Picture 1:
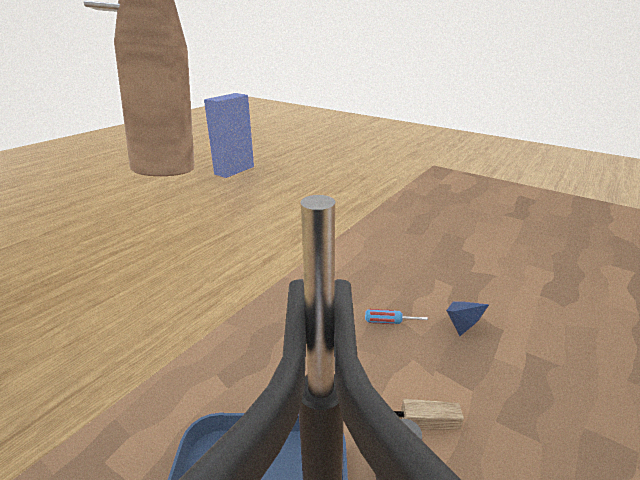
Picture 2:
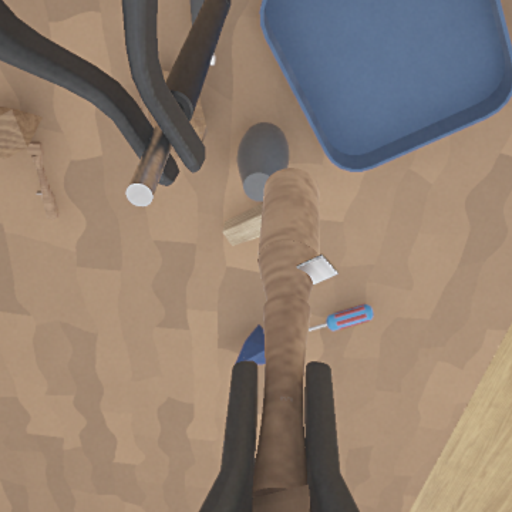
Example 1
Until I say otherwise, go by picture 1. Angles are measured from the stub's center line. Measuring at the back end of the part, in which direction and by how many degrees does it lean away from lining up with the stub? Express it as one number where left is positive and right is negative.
-6°
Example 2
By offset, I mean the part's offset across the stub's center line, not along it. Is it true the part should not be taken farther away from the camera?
Yes
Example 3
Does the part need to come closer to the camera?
Yes.
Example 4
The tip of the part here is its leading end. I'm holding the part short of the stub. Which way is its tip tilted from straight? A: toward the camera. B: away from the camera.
A
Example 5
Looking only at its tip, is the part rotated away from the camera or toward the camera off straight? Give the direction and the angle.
Toward the camera, 5°
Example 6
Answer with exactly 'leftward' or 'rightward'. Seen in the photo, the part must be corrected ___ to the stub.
rightward
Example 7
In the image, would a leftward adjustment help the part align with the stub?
No
